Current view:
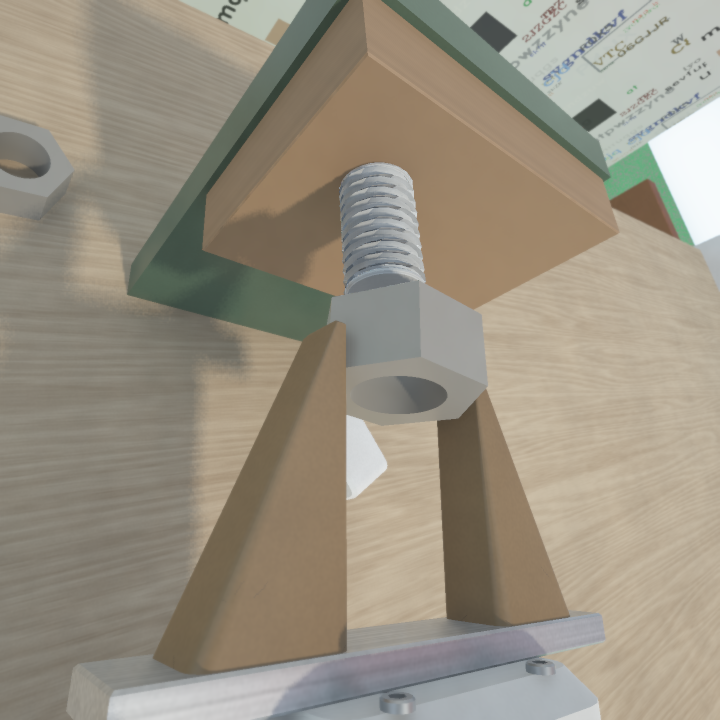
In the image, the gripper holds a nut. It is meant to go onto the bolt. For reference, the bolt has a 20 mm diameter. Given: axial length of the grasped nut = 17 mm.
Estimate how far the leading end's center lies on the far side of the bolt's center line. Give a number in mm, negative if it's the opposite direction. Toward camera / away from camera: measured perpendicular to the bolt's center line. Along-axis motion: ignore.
-2.4
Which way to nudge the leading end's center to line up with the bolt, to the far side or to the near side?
Far side
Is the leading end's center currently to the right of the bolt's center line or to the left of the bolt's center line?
Right
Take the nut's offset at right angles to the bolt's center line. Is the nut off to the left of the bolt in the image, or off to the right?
It's off to the right.
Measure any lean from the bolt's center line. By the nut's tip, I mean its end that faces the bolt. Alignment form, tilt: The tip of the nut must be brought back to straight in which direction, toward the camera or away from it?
The tip must be brought back 4° toward the camera.
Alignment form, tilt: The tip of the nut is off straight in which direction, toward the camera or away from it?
The tip is off straight by 4° away from the camera.
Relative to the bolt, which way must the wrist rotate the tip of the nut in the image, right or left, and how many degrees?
Left, 5 degrees
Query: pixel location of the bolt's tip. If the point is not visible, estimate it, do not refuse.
(385, 294)
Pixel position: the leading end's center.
(398, 326)
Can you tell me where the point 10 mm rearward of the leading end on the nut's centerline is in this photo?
(398, 366)
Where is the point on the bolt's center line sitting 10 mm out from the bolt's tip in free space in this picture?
(388, 331)
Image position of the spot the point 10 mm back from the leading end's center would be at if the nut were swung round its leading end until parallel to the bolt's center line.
(402, 367)
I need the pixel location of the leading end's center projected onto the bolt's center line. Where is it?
(388, 332)
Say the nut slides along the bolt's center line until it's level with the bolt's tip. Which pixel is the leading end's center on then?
(394, 288)
